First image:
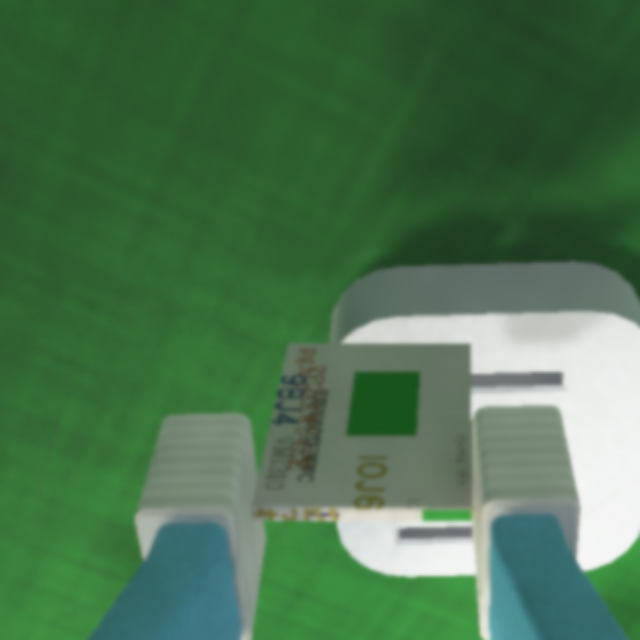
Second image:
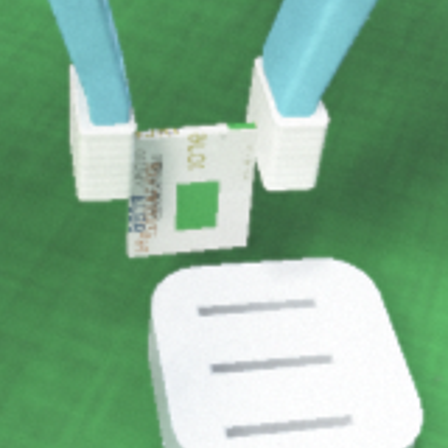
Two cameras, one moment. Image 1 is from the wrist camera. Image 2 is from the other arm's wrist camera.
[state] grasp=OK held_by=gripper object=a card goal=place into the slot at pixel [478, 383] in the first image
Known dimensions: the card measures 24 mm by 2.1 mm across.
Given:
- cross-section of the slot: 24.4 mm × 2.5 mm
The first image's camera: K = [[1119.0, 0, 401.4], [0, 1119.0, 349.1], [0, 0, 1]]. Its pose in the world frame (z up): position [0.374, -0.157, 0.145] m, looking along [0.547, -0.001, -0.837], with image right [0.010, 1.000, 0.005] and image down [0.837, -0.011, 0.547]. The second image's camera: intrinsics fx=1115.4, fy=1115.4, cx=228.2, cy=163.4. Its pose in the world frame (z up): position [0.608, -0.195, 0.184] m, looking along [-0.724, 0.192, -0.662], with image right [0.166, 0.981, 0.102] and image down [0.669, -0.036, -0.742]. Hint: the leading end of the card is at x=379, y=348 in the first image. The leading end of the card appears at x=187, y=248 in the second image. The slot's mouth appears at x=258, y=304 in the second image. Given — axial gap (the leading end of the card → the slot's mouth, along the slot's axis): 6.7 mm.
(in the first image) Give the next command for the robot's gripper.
Tilt the card's tail end 3 degrees to the right, pivoting on its leading end. Move the card 13 mm to the right and 11 mm further from the camera. Then push it straight in.

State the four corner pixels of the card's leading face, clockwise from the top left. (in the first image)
x=288, y=342, x=471, y=342, x=470, y=355, x=290, y=355

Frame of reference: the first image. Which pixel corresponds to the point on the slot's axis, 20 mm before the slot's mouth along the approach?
x=488, y=473

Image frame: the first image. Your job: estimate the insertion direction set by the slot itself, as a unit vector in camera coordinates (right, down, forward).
[0.00, -0.55, 0.84]

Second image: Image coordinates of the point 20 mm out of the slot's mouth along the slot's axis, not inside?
x=271, y=235

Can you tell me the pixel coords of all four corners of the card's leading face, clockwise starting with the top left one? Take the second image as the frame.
x=127, y=250, x=244, y=238, x=246, y=246, x=128, y=258

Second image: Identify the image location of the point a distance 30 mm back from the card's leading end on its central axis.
x=192, y=138

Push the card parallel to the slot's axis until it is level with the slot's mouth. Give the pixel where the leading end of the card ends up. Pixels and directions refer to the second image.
x=184, y=270

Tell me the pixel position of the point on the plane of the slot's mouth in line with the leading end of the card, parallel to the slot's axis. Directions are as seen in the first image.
x=380, y=322

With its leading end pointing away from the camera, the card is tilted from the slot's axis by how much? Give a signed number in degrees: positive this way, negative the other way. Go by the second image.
2
